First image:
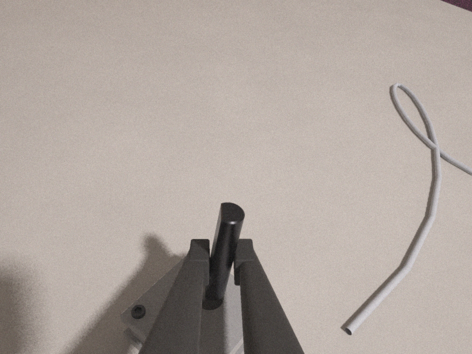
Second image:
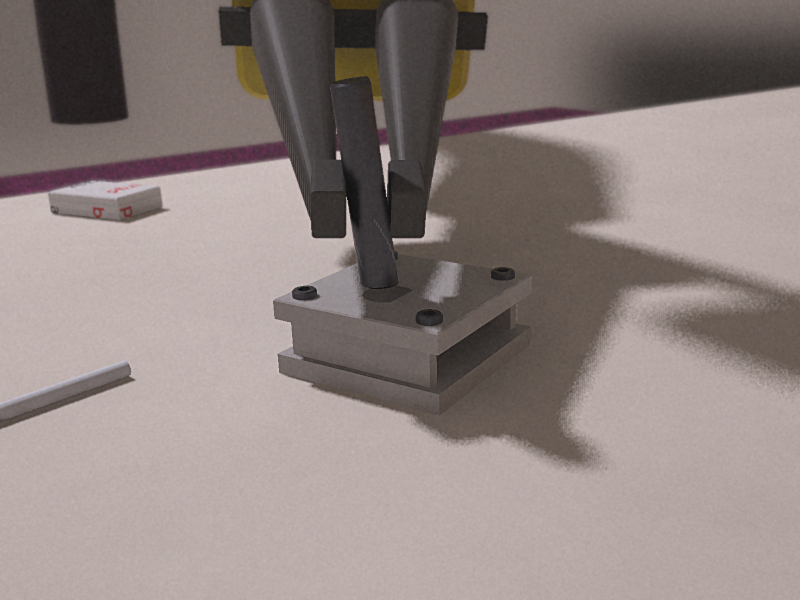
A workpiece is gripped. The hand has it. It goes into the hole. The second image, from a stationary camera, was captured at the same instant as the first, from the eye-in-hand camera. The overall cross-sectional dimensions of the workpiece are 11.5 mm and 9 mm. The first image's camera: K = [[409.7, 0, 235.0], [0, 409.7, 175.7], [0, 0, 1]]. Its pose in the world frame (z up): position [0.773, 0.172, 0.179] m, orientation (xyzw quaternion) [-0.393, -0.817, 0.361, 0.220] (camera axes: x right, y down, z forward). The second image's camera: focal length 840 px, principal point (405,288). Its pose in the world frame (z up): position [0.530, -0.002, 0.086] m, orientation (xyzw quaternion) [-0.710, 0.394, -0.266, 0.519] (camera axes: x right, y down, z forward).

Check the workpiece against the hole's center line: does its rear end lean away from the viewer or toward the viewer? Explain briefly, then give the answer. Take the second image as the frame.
If it were straight, the workpiece would be seen about 72° from end-on
It's seen about 70° from end-on
Its rear end leans 72 - 70 = 2° toward the viewer, so its lower end points away from the viewer
Final answer: Toward
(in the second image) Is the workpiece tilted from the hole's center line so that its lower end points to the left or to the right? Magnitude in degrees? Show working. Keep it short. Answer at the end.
Lower end at (383,281)
30 mm back along its center line: (366,159)
If it were straight, that would be at (378,157)
The difference has a component of 12.3 px to the left
At about 4.36 px/mm, that's 12.3 / 4.36 = 2.8 mm
Its rear end leans asin(2.8 / 30) = 5° that way, so its lower end points to the right
Final answer: Right, 5 degrees
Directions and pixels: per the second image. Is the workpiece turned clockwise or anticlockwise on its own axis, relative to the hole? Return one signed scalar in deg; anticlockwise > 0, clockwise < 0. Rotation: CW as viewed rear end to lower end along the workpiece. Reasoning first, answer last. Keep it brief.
Across its lower end, its midline runs from (367,283) to (400,278)
Matched to the hole, that would run from (370,279) to (397,282)
So it's rolled about 38° anticlockwise
Final answer: 38
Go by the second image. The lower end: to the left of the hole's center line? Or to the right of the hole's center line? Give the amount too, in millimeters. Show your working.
Lower end at (383,281), hole at (388,293)
Gap along the axis ≈ 3.8 mm
Pushed straight in, it lands at (384,295)
Its miss has a component of 4.2 px to the left
Scale that way ≈ 4.1 px/mm
Offset = 4.2 / 4.1 = 1.0 mm
Final answer: Left, 1.0 mm
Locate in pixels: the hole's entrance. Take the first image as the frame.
(209,297)
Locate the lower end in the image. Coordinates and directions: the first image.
(212,290)
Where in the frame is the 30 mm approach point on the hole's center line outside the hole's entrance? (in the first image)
(212,254)
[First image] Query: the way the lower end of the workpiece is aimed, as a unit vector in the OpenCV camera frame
[-0.17, 0.78, 0.61]
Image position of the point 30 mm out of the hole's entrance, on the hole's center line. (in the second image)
(383,172)
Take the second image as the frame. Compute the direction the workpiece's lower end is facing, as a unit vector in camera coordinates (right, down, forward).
[0.12, 0.93, 0.35]
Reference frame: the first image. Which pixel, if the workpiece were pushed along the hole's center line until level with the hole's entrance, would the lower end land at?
(212,295)
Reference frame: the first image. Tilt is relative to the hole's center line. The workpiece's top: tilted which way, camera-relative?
Away from the camera.
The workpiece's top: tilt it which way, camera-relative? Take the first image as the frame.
Toward the camera.
